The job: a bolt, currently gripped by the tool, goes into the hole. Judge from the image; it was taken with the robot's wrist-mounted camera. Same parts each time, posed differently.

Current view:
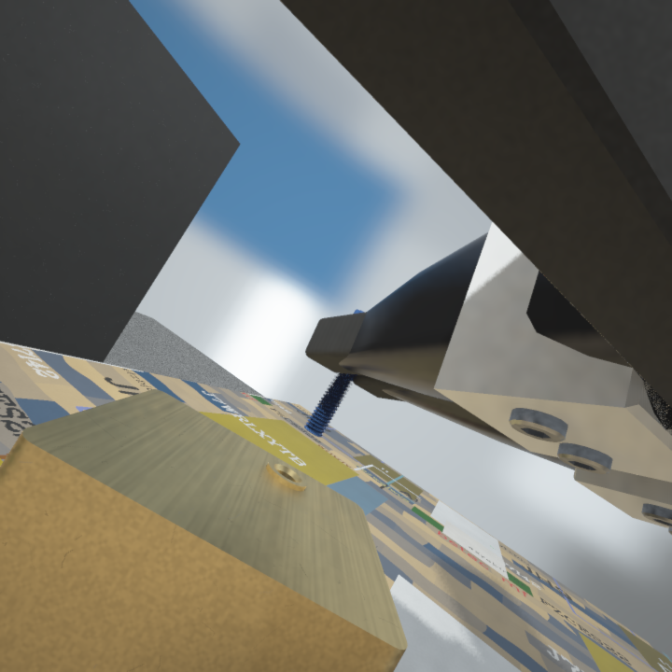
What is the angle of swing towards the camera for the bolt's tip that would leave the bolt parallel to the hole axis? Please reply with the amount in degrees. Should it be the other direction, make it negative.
0
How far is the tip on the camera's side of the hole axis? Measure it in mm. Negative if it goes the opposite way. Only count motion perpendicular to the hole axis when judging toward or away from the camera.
0.0
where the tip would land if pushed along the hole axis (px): (288, 473)

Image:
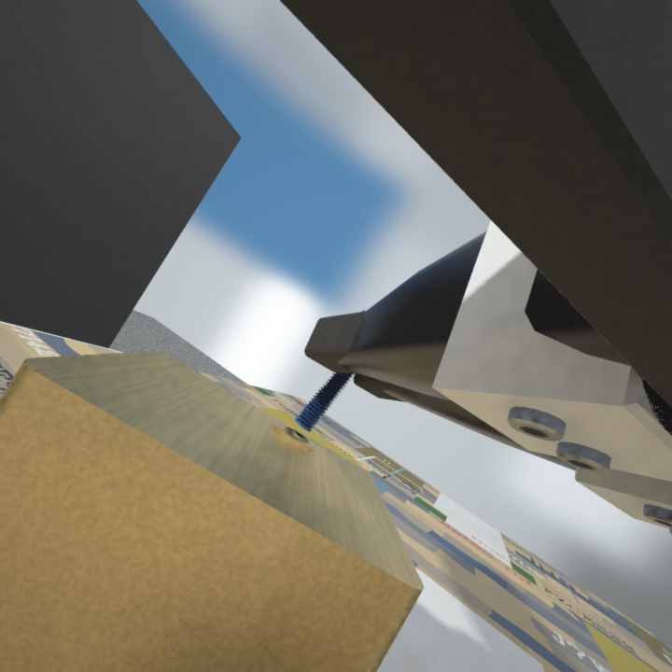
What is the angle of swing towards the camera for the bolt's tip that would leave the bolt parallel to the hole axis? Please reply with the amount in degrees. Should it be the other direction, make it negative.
-1
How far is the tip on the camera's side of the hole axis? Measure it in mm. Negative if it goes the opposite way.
-2.3
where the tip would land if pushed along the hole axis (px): (297, 433)

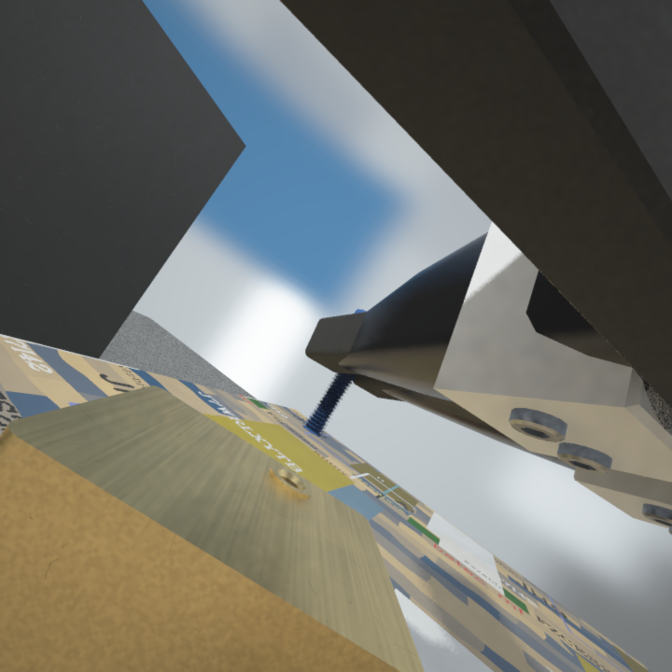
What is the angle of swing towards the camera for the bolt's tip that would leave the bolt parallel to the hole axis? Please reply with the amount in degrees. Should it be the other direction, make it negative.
-4
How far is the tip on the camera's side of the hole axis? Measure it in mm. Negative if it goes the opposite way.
-3.4
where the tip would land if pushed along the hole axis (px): (286, 470)

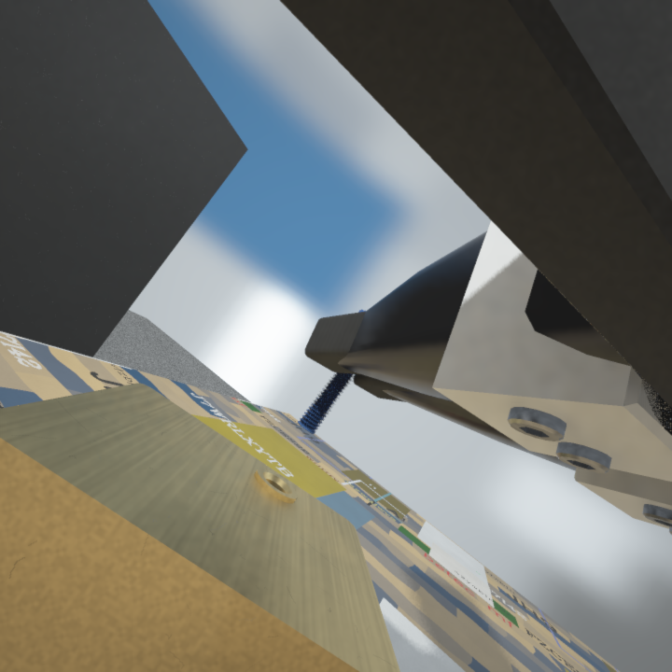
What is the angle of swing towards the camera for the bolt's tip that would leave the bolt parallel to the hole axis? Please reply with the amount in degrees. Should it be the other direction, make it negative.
-1
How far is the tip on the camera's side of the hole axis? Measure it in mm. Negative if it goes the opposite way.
-5.8
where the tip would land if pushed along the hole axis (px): (275, 472)

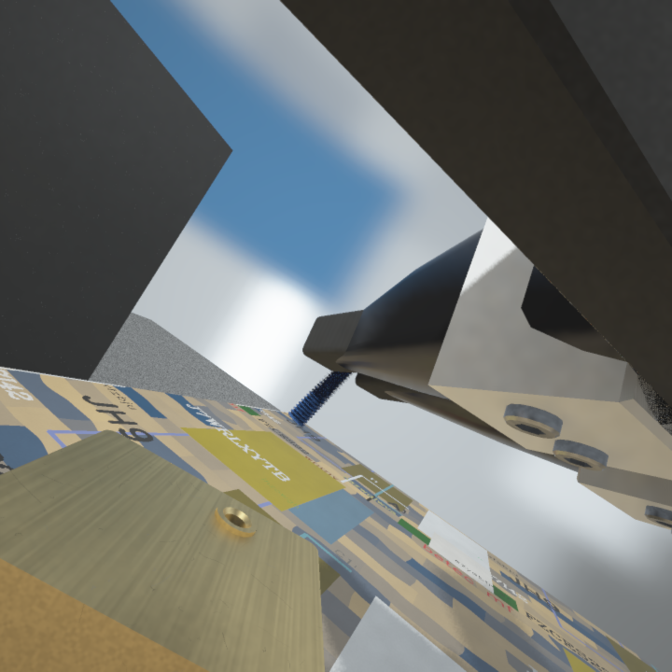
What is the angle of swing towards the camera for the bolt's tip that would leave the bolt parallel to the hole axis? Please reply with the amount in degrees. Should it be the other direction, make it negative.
0
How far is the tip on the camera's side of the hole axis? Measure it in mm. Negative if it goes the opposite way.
-0.1
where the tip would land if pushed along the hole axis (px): (237, 517)
